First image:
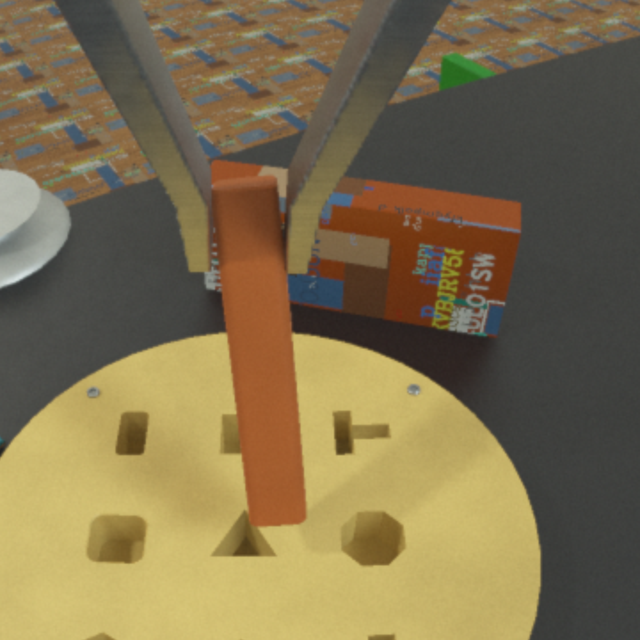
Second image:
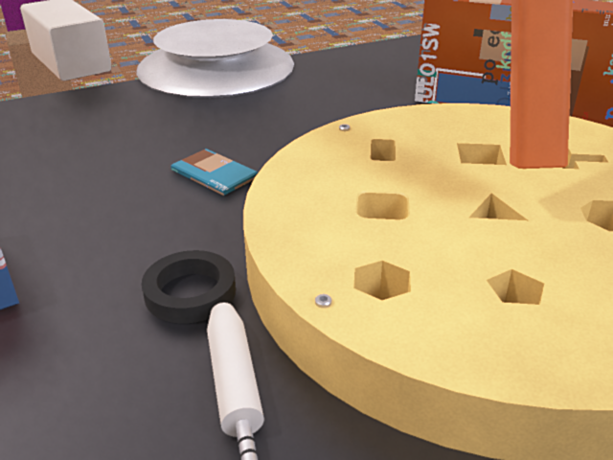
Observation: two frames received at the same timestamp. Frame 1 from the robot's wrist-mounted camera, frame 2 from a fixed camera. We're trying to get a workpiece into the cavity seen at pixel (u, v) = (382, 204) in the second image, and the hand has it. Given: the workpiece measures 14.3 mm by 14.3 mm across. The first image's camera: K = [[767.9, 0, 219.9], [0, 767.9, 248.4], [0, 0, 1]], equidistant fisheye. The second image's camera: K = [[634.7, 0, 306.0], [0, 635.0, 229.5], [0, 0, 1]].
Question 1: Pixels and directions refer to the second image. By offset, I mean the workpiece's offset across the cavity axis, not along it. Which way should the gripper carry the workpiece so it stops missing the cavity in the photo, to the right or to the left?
It should carry it to the left.
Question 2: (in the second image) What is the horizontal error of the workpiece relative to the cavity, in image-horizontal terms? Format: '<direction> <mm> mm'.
right 44.0 mm
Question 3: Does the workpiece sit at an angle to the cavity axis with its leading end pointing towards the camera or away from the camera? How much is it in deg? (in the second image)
towards, 22°
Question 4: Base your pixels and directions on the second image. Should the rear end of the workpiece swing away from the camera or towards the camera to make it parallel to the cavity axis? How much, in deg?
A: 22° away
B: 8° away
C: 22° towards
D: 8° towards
C
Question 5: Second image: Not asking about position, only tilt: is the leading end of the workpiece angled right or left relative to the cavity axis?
right
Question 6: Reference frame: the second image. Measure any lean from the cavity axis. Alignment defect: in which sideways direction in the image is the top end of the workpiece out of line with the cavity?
Left
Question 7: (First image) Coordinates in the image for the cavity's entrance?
(116, 537)
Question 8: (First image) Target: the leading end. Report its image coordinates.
(278, 511)
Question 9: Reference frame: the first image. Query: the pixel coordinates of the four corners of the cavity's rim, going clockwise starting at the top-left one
(93, 513), (147, 515), (141, 562), (84, 560)
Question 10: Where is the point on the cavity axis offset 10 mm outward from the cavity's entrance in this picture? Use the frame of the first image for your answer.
(110, 518)
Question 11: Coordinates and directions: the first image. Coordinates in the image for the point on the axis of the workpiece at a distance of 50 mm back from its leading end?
(259, 329)
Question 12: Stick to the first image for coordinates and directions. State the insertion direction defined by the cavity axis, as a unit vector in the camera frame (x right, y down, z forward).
[0.05, 0.79, 0.60]
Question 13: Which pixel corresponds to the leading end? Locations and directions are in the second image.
(537, 165)
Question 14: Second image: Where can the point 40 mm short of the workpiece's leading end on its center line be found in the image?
(540, 23)
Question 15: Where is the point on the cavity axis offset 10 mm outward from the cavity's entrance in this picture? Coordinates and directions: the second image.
(384, 177)
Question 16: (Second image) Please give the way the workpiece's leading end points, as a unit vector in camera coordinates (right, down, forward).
[0.05, 0.98, 0.20]
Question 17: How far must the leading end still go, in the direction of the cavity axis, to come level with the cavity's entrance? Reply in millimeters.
16.7 mm
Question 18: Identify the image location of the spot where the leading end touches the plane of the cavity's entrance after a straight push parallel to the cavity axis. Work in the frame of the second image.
(527, 213)
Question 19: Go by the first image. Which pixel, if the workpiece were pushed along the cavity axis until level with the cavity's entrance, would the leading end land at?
(277, 544)
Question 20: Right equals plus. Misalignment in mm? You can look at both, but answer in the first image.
43.4 mm
